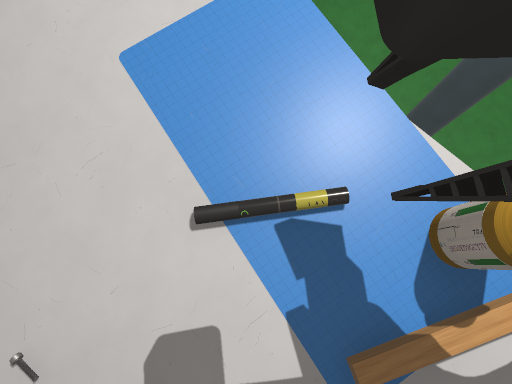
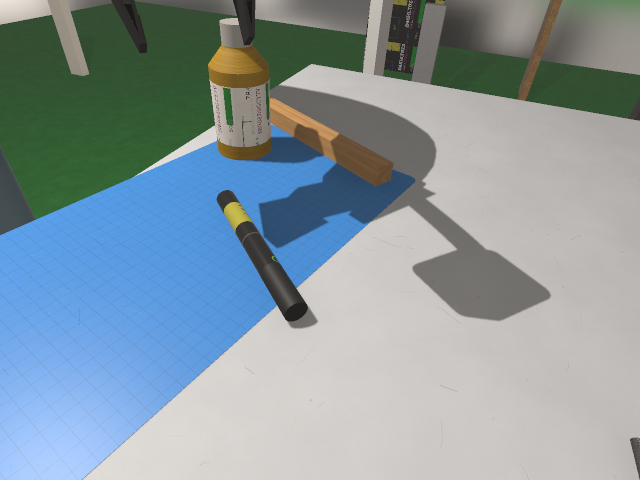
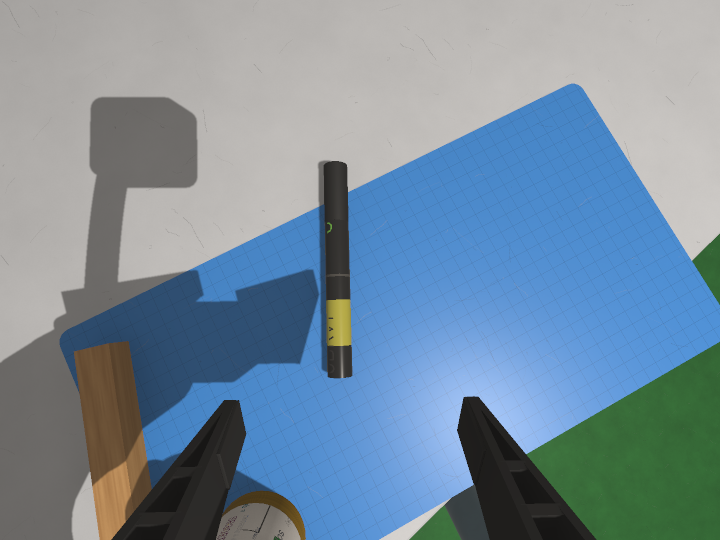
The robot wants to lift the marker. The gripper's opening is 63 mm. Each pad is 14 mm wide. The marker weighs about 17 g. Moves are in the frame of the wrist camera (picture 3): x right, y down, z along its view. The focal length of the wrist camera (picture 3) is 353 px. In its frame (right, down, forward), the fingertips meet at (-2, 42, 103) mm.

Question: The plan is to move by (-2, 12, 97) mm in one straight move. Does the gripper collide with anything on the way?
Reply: No

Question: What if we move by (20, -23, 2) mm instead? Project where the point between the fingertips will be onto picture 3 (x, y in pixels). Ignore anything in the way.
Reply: (419, 336)

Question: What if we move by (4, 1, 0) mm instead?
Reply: (365, 420)

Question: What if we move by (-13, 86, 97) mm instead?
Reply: (333, 496)

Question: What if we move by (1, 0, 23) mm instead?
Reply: (357, 389)
